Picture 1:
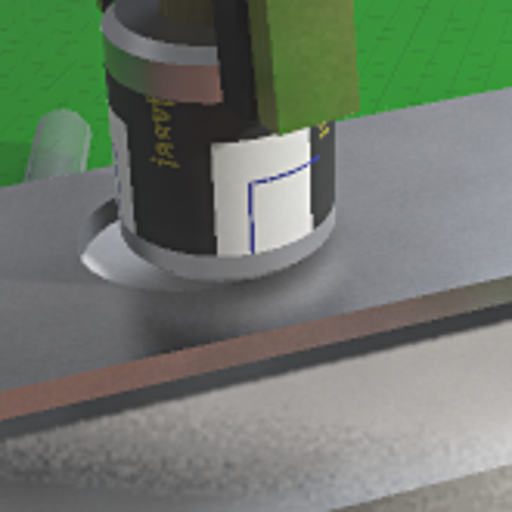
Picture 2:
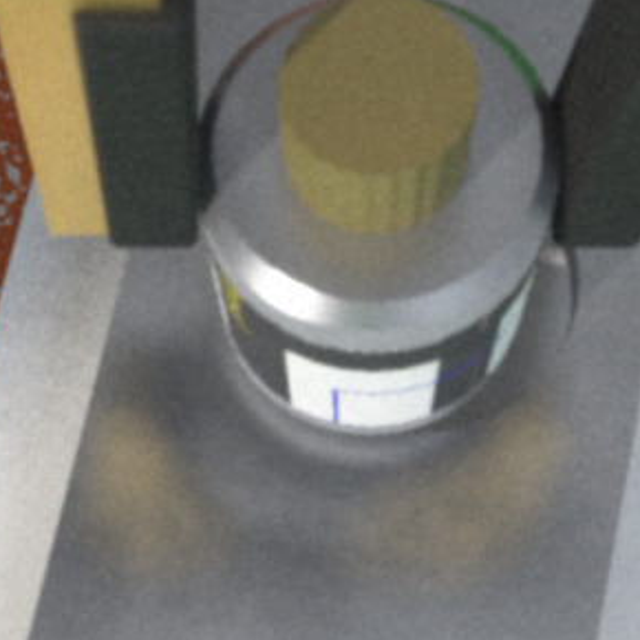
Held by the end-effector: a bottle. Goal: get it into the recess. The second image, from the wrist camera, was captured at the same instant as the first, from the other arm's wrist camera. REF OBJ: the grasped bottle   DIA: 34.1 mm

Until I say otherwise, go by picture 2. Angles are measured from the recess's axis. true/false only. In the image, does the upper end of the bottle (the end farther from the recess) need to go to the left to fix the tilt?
false
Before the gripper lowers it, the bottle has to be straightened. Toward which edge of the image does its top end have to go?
Right
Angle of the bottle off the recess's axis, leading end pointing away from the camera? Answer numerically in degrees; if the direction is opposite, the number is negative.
2
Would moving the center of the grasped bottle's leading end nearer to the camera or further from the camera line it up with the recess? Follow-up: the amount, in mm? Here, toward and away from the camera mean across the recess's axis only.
4.6 mm further
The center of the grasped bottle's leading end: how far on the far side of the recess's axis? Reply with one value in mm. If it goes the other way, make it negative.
-4.6
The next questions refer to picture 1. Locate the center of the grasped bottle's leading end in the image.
(228, 226)
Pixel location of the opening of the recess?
(195, 227)
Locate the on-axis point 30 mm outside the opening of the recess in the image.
(175, 55)
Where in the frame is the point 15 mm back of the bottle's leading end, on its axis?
(223, 144)
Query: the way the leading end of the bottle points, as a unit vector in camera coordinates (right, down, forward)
[0.03, 0.90, 0.44]
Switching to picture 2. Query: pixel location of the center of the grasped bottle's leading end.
(370, 297)
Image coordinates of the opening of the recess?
(415, 275)
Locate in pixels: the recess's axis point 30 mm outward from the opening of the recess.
(452, 157)
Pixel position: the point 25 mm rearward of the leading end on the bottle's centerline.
(373, 208)
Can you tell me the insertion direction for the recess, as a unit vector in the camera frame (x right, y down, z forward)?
[0.00, 0.21, 0.98]
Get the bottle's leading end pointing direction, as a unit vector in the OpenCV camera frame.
[0.08, 0.20, 0.98]
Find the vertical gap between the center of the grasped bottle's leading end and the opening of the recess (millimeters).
1.4
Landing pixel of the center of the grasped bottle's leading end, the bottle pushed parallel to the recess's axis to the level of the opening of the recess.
(369, 301)
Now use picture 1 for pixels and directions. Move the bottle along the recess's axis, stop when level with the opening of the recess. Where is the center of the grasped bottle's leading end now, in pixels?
(229, 234)
